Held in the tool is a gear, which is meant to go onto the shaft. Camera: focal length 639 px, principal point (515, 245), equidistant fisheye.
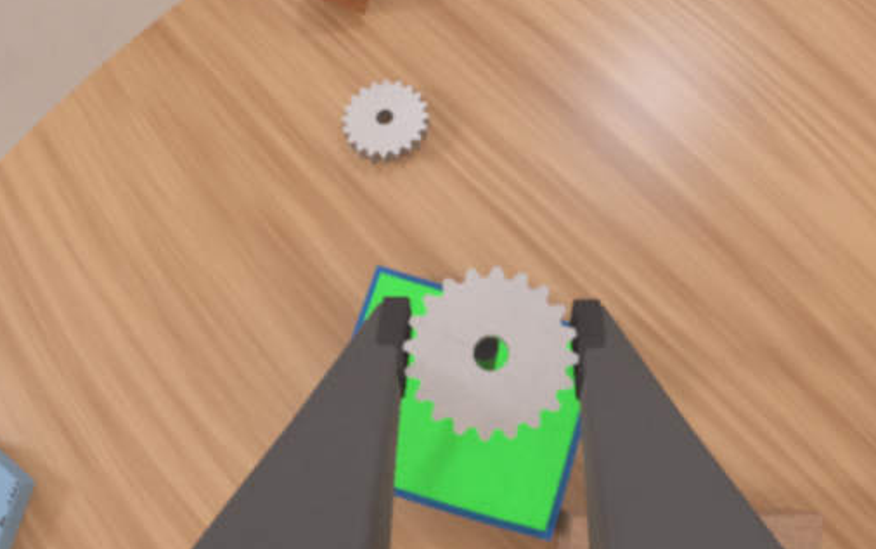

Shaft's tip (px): (483, 345)
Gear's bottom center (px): (490, 355)
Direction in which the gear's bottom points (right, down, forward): [-0.04, 0.22, 0.97]
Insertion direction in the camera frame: [-0.06, 0.31, 0.95]
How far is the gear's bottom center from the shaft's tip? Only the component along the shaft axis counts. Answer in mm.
Hard to tell when looking along the axis: about 0 to 13 mm. A side view would help.
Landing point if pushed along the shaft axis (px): (490, 357)
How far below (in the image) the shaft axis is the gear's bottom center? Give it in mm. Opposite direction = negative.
+2
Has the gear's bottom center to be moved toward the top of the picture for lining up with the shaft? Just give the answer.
Yes
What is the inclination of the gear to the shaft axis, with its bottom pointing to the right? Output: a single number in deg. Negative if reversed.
+1
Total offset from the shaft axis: 3 mm
